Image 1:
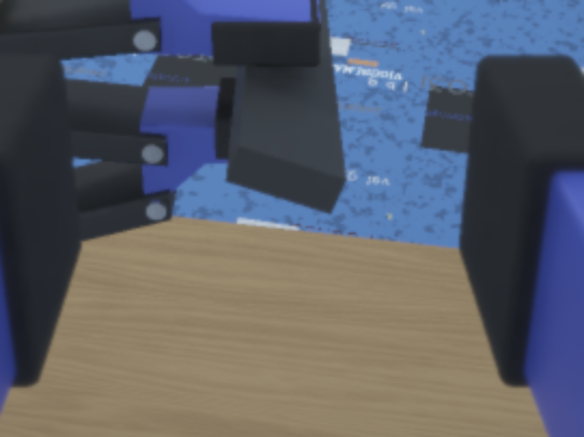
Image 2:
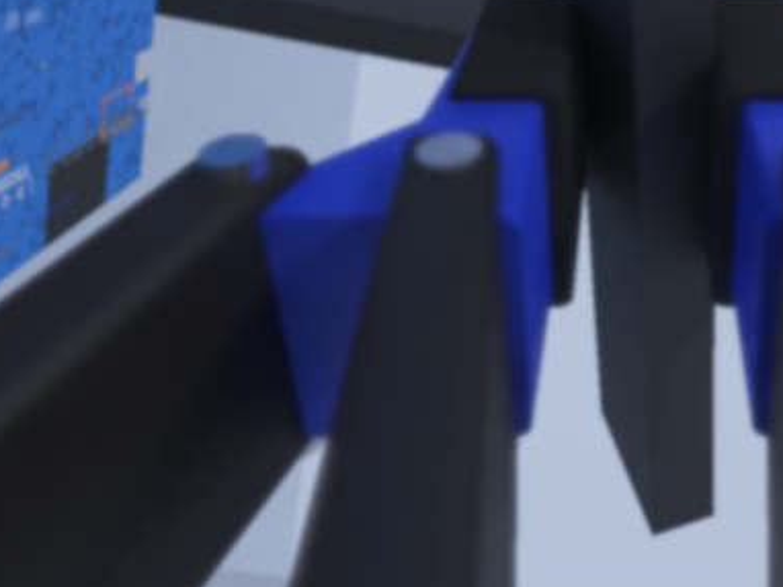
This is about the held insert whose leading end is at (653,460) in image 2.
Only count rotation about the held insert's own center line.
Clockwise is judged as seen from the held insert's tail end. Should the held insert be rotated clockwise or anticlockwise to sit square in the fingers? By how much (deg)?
clockwise, 19°
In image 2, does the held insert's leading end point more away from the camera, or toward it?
away
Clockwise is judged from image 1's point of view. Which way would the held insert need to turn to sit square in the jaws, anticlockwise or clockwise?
anticlockwise
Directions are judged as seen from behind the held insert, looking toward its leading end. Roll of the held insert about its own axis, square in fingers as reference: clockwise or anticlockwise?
anticlockwise
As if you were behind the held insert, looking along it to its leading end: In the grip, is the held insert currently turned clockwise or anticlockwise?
anticlockwise
